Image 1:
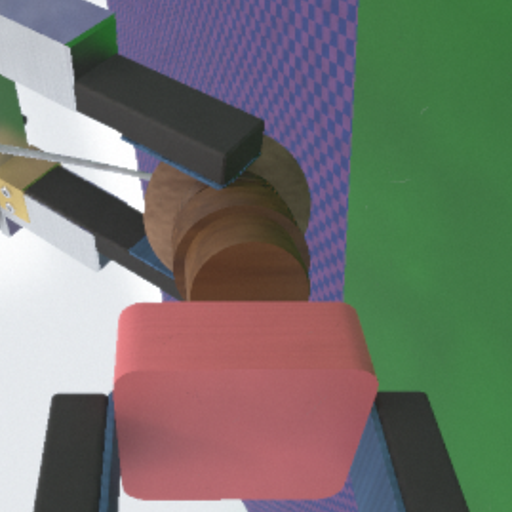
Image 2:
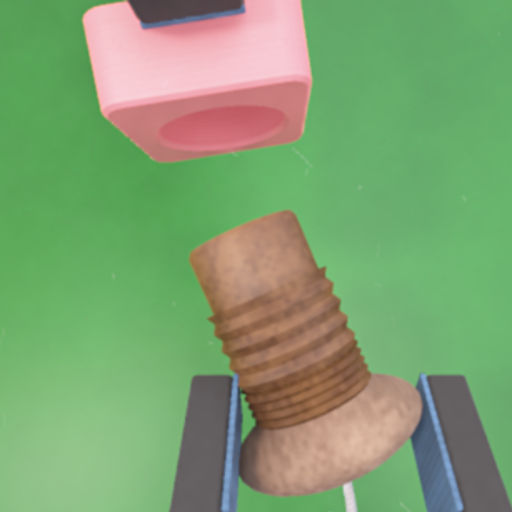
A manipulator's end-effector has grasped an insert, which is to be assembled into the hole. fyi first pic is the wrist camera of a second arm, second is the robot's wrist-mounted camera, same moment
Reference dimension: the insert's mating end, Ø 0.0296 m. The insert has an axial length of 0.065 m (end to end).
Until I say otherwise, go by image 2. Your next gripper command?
Tilt the insert's tail end 14 deg left, pivoting on its tip. Shift the insert 4.2 mm towards the camera. Then slide it straight in.
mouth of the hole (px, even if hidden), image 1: [239, 375]
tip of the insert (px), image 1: [249, 297]
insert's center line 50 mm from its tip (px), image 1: [228, 220]
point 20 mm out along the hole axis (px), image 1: [232, 309]
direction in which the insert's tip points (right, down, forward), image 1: [0.03, 0.51, -0.86]
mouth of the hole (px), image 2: [223, 130]
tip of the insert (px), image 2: [240, 233]
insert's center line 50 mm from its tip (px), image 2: [317, 408]
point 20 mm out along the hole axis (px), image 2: [238, 215]
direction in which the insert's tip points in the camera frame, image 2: [-0.40, -0.91, -0.11]
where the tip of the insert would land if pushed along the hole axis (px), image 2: [224, 136]
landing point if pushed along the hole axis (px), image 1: [259, 373]
